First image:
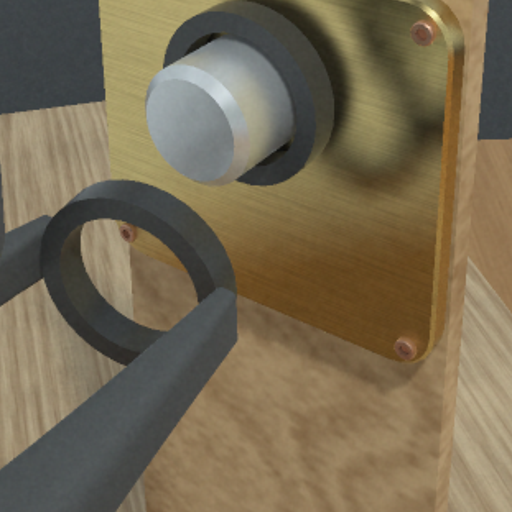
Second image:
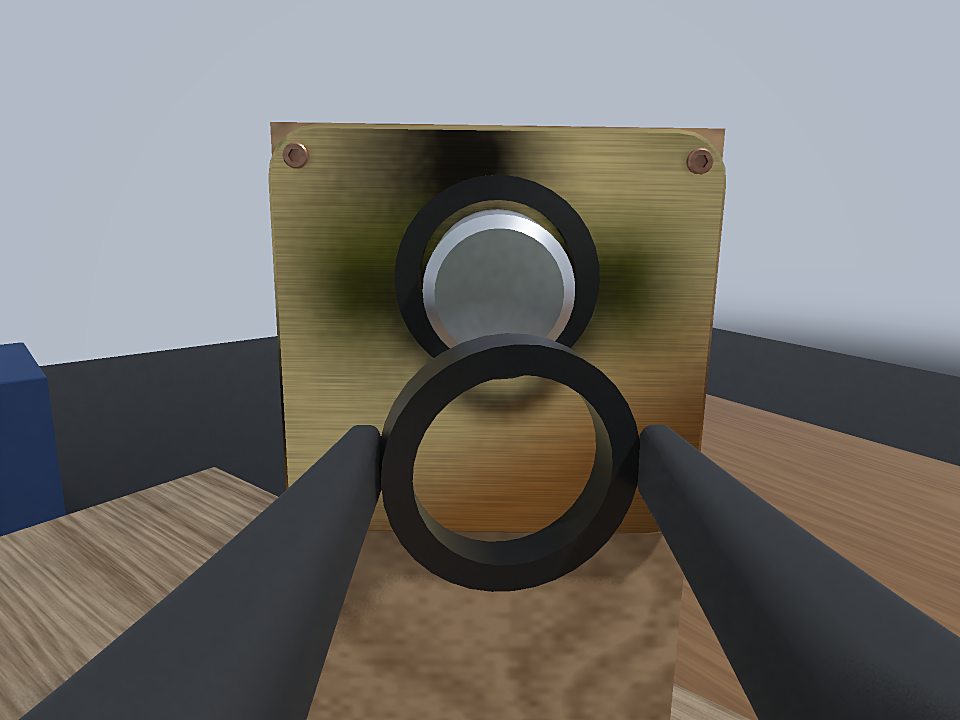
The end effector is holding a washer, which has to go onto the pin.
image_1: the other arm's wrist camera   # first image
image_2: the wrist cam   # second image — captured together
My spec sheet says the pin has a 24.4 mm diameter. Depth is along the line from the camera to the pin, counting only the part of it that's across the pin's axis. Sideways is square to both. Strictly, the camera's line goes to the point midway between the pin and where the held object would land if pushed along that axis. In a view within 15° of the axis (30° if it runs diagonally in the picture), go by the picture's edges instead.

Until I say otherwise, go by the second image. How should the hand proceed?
Swing the washer's tail end 11° to the left, pivoting on its leading end. Move the washer 21 mm toward the top of the picture. Then guide it straight on.
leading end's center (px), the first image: [146, 266]
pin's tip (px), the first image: [189, 130]
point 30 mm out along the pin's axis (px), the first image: [74, 204]
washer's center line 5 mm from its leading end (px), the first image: [132, 282]
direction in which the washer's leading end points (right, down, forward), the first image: [0.39, -0.39, 0.83]
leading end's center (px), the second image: [504, 454]
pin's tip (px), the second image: [499, 293]
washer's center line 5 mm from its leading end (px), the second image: [512, 468]
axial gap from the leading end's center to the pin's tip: 14 mm
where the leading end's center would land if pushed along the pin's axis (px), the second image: [501, 421]
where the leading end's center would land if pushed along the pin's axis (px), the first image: [196, 229]

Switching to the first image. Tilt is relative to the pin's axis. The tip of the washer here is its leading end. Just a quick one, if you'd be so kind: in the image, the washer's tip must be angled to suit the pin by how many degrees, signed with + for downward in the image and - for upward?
+8°

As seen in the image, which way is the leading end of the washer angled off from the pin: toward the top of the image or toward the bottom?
top
